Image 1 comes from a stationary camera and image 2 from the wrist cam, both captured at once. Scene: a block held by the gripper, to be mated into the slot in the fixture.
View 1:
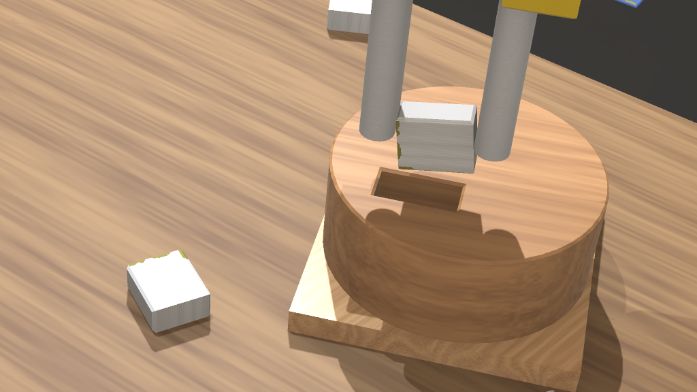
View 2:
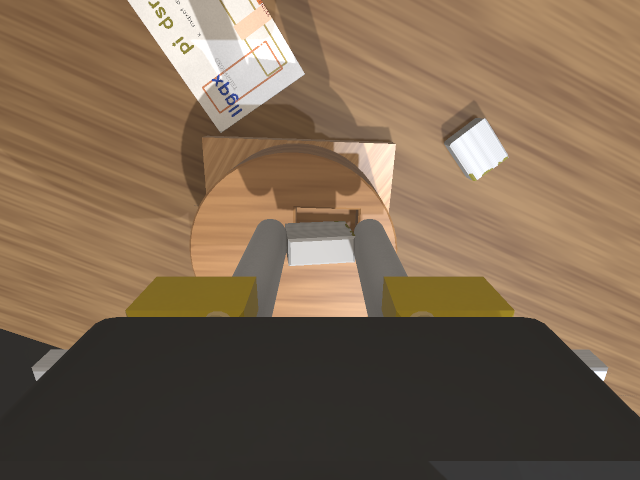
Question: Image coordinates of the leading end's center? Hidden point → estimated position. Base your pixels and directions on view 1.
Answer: (438, 163)

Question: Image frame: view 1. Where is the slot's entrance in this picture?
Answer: (418, 189)

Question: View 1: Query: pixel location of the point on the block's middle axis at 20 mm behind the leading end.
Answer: (436, 114)

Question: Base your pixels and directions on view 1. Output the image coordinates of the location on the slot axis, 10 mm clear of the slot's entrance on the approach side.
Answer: (422, 166)

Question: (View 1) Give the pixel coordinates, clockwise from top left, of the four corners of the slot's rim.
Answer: (382, 168), (463, 185), (456, 210), (373, 193)

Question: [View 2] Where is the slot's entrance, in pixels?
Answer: (326, 224)

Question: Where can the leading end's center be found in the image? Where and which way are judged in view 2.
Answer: (314, 233)

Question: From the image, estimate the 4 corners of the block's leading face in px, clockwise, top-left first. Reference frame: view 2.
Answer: (287, 224), (342, 222), (341, 241), (287, 244)

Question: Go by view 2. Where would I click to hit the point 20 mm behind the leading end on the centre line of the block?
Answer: (321, 250)

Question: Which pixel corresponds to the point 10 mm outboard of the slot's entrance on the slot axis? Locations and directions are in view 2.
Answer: (326, 231)

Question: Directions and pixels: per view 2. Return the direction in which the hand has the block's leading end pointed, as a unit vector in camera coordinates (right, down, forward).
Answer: [-0.14, -0.33, 0.93]

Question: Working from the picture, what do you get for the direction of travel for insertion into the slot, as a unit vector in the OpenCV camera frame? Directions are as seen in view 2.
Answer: [0.00, -0.35, 0.94]

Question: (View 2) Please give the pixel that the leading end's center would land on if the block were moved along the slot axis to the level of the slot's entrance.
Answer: (315, 224)

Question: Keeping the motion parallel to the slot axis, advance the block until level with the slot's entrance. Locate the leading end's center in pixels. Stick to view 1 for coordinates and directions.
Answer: (433, 191)

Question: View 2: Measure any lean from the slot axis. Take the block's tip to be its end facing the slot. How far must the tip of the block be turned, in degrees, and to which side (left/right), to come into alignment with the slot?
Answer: 8 degrees, right

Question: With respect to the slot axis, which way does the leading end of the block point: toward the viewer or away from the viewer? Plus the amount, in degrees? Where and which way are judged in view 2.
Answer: away, 1°

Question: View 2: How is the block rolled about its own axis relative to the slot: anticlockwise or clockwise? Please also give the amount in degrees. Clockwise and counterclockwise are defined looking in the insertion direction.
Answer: anticlockwise, 2°
